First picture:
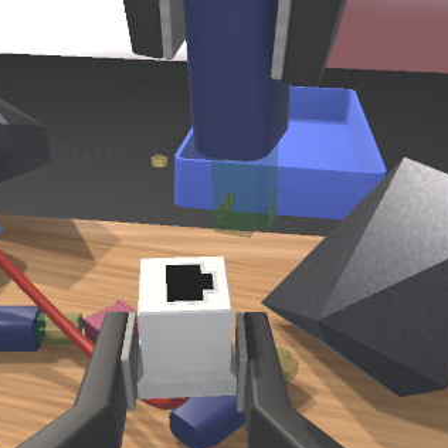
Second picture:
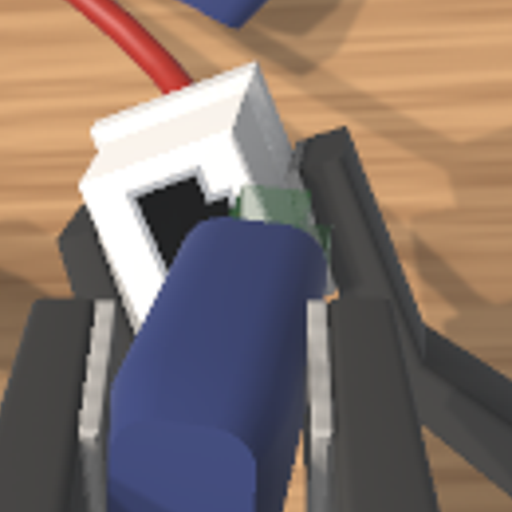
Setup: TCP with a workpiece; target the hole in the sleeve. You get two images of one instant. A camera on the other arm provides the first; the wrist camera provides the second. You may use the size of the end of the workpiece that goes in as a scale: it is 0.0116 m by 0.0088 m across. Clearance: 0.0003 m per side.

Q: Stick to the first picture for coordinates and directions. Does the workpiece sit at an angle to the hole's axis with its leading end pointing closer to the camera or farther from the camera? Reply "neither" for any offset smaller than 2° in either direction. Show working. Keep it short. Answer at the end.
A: If it were straight, the workpiece would be seen about 60° from end-on
It's seen about 60° from end-on
Its rear end leans 60 - 60 = 0°
Answer: neither

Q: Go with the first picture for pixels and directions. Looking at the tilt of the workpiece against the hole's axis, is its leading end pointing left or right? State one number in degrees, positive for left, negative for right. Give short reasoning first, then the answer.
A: Leading end at [243, 219]
30 mm back along its center line: [240, 39]
If it were straight, that would be at [253, 39]
The difference has a component of 12.8 px left
At about 6.83 px/mm, that's 12.8 / 6.83 = 1.9 mm
Its rear end leans asin(1.9 / 30) = 4° that way, so its leading end points right
Answer: -4

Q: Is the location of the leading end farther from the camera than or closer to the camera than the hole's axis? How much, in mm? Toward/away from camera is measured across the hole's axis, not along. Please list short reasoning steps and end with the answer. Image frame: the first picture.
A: The first picture: leading end at [243, 219], hole at [184, 282]
The second picture: leading end at [273, 243], hole at [187, 236]
Let g be the gap along the axis, d the offset away from the first picture's camera, and s the offset to the right in the first picture
s ≈ 11.1 mm
In the first picture it looks 11.2 mm out along the axis: 0.8 g + 0.6 d - 0.04 s = 11.2
In the second picture it looks -2.3 mm out along the axis: 0.37 g - 0.74 d - 0.56 s = -2.3
Solving: g = 13.5 mm, d = 1.4 mm
Answer: farther, 1.4 mm

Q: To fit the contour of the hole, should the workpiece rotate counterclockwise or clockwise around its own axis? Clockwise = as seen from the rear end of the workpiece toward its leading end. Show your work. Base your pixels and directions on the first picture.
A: Across its leading end, its midline runs from [220, 216] to [266, 223]
Matched to the hole, that would run from [219, 221] to [267, 217]
So it's rolled about 26° clockwise
Answer: counterclockwise
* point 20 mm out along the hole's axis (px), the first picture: [181, 190]
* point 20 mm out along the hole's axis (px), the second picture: [160, 309]
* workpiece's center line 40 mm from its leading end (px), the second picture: [201, 445]
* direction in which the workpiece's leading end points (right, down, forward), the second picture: [0.16, -0.44, 0.89]
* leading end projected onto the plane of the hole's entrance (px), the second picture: [282, 198]
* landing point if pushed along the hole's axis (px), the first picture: [239, 279]

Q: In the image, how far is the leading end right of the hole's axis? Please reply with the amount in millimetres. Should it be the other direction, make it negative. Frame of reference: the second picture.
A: +8.6

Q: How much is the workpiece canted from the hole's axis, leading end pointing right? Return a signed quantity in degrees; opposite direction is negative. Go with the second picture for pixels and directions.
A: +3

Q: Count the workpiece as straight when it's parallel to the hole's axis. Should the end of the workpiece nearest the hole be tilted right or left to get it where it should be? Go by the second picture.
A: left

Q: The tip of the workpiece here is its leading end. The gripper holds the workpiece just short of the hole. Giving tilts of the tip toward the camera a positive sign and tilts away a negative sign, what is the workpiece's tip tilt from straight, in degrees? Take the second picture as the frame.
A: +2°

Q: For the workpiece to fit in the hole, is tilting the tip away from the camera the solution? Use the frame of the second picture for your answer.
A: Yes
